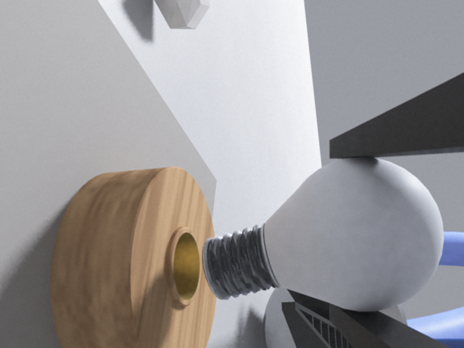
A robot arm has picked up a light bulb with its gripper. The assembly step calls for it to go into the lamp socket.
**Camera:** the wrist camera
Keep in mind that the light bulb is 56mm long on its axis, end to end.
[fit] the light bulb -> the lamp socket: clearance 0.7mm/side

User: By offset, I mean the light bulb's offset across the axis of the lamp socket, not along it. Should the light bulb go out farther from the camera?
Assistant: Yes
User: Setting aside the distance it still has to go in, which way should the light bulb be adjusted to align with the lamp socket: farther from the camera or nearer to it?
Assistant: Farther
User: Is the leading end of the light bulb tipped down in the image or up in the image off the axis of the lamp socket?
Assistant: Down
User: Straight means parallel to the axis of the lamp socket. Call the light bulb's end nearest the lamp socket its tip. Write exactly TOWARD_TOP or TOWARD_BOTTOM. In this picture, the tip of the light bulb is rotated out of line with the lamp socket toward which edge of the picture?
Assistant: TOWARD_BOTTOM
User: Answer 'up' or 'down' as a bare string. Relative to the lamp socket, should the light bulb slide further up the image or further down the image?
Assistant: up
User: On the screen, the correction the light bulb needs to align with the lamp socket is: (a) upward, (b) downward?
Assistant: (a) upward
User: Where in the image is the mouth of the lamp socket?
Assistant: (187, 265)
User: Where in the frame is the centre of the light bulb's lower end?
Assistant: (214, 268)
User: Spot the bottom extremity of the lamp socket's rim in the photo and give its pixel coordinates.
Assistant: (187, 300)
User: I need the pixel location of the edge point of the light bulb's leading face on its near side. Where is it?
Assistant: (203, 269)
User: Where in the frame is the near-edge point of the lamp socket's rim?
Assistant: (173, 266)
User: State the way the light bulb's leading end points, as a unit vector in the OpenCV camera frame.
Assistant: [-0.92, 0.28, 0.28]
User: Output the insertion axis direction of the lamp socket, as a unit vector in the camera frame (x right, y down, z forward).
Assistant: [-0.95, 0.08, 0.29]
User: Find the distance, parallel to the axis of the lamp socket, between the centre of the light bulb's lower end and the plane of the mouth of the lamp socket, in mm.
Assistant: 9.0 mm
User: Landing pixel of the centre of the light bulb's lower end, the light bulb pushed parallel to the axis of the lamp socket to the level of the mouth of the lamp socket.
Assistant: (183, 269)
